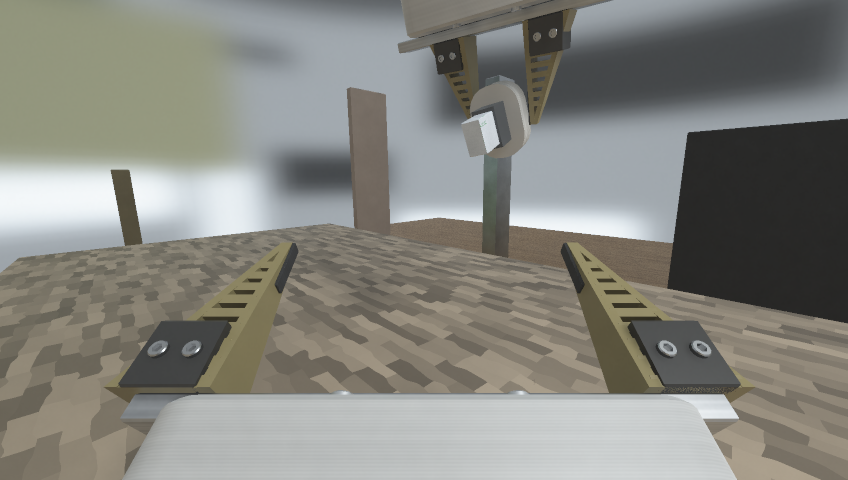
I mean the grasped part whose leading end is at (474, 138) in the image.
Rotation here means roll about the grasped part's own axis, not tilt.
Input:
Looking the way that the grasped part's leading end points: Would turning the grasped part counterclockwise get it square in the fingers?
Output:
yes
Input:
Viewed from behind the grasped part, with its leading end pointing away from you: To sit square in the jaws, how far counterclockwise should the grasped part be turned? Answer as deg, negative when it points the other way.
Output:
8
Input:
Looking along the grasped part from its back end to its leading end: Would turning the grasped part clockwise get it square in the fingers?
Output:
no
